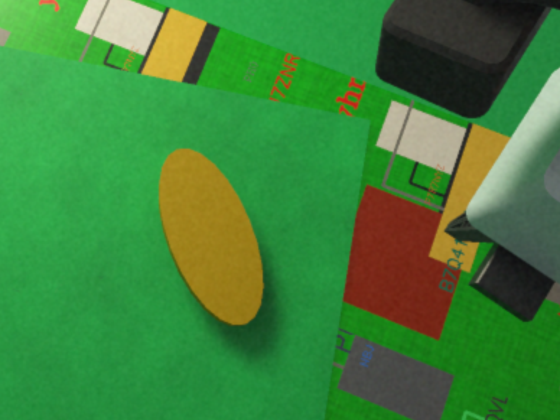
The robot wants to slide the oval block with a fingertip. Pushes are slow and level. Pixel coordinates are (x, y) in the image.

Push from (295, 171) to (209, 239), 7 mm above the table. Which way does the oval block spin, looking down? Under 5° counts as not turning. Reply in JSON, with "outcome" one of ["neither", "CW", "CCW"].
{"outcome": "neither"}

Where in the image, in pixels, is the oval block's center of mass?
(209, 236)

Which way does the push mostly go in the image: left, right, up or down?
left
